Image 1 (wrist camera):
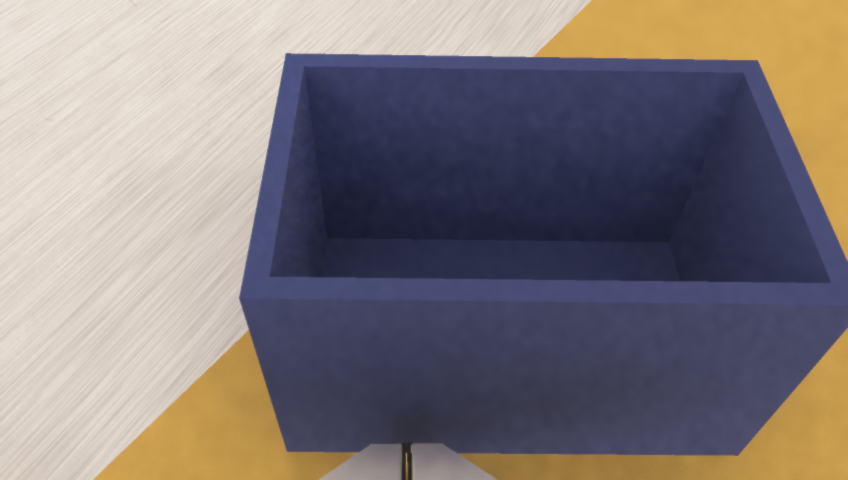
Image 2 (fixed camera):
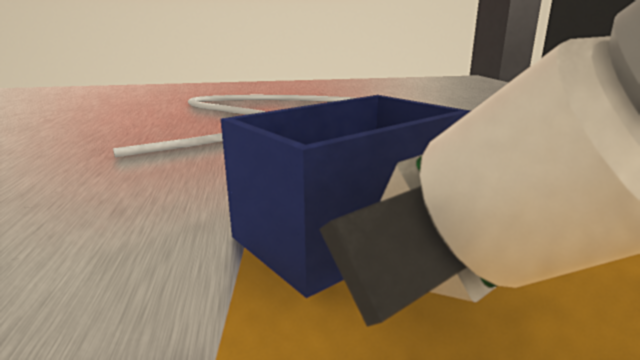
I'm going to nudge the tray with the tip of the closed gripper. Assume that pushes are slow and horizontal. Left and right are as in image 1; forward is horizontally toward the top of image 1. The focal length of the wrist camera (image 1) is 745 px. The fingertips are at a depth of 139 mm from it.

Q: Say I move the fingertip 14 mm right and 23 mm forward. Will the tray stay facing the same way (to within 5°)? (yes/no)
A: yes
